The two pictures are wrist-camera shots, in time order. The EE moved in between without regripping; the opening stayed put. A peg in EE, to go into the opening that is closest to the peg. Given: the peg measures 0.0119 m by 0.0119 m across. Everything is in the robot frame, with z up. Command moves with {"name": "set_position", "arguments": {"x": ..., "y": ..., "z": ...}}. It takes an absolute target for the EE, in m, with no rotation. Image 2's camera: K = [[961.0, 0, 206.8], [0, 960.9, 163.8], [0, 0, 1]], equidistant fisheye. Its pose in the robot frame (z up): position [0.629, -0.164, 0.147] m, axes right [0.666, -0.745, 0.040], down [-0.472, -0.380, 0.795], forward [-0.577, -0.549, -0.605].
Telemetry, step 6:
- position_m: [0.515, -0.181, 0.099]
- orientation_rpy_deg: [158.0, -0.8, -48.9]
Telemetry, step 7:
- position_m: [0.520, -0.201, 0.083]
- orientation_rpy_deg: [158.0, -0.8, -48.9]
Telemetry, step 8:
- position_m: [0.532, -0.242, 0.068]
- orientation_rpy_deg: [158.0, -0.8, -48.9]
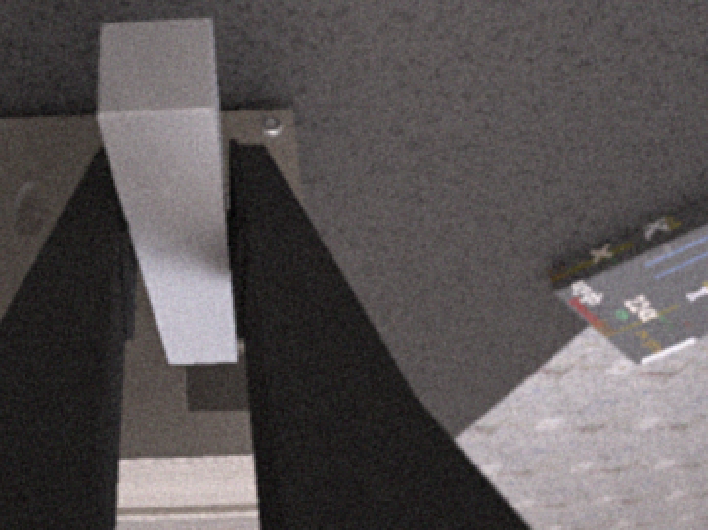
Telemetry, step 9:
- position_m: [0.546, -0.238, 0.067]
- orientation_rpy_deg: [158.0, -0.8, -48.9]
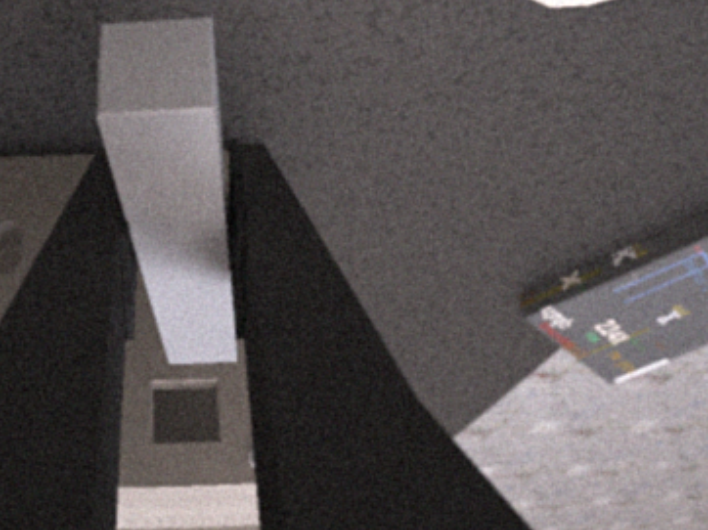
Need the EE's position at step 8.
[0.532, -0.242, 0.068]

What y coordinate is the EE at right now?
-0.238

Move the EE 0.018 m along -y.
{"name": "set_position", "arguments": {"x": 0.546, "y": -0.256, "z": 0.067}}
